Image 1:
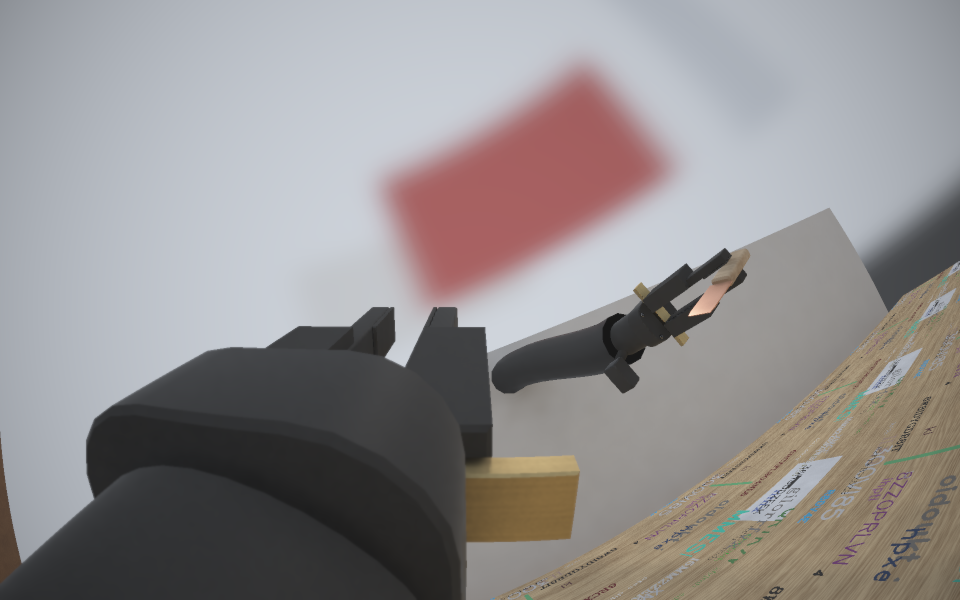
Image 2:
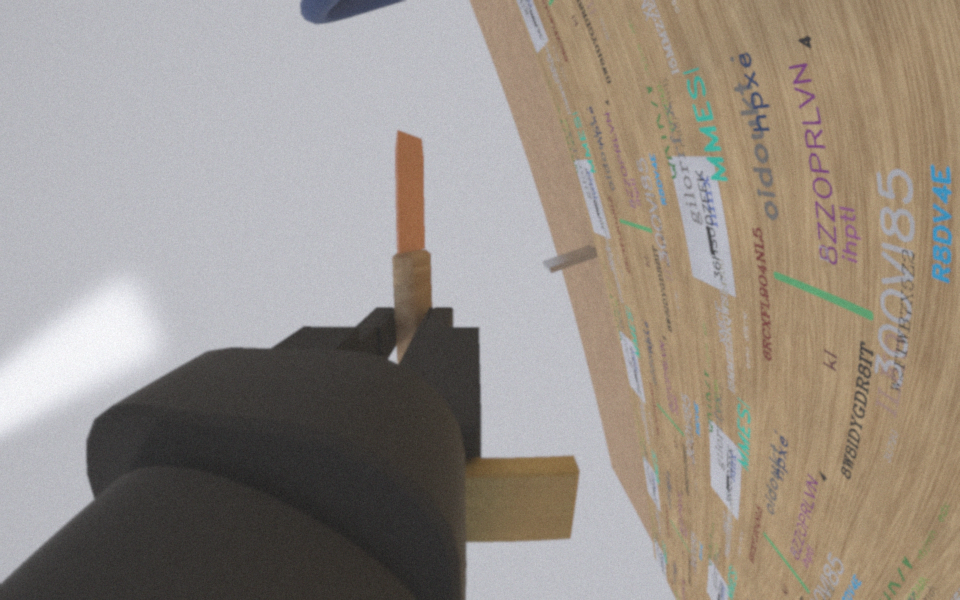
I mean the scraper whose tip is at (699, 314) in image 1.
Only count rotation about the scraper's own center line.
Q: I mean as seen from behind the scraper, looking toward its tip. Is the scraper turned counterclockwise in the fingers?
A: Yes
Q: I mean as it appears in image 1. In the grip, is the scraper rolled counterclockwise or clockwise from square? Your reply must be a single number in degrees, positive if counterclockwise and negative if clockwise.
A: -17
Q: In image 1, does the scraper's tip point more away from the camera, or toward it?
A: Toward
